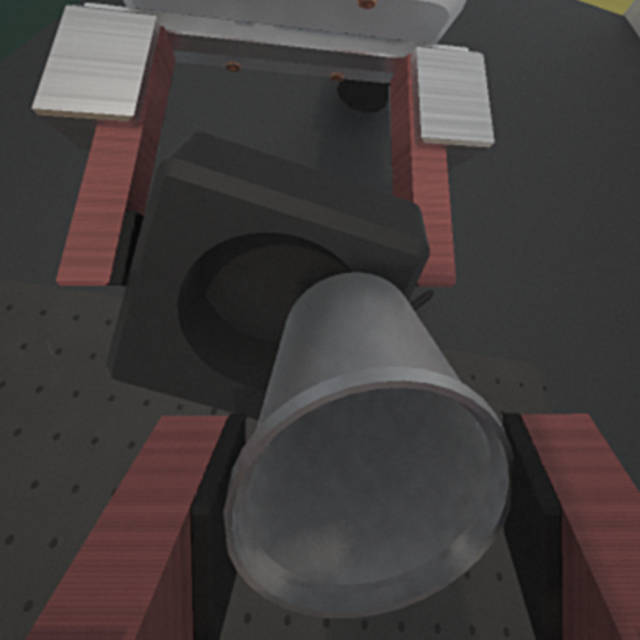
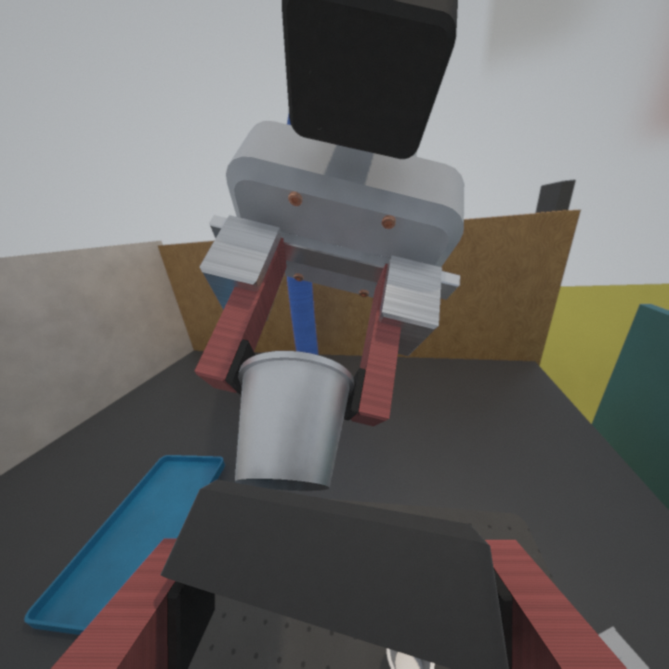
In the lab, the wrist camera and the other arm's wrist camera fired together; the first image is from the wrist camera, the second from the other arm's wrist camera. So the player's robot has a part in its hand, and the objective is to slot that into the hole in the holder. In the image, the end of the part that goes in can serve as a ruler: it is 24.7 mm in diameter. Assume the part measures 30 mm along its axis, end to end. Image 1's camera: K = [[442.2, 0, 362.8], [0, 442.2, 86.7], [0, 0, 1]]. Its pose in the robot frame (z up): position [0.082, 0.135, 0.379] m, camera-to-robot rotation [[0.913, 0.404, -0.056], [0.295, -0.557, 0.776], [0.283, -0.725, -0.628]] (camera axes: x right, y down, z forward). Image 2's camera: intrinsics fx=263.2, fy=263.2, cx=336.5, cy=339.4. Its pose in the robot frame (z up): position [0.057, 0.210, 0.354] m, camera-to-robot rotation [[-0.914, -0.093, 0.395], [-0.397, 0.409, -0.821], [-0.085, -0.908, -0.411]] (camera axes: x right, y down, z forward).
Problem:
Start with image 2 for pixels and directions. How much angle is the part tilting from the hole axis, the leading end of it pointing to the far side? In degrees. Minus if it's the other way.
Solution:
4

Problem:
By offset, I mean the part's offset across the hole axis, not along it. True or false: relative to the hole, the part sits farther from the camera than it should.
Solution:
False

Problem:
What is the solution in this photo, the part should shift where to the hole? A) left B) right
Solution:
B

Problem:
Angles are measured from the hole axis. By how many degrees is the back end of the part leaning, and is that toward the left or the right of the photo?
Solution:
8°, toward the left.

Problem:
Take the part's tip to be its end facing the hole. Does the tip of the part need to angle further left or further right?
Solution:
Further left
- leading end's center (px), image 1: (349, 329)
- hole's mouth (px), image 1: (273, 315)
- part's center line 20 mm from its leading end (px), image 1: (364, 428)
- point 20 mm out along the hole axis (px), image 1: (247, 412)
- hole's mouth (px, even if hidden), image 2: (337, 517)
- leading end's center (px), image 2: (283, 485)
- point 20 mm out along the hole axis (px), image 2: (349, 439)
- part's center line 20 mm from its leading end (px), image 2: (293, 411)
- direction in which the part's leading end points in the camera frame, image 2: [-0.04, 0.82, -0.57]
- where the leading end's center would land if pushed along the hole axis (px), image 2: (278, 502)
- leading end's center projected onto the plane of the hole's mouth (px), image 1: (350, 314)

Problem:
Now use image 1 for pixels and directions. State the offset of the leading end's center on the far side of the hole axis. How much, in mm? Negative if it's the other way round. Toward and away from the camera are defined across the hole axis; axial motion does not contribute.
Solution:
-3
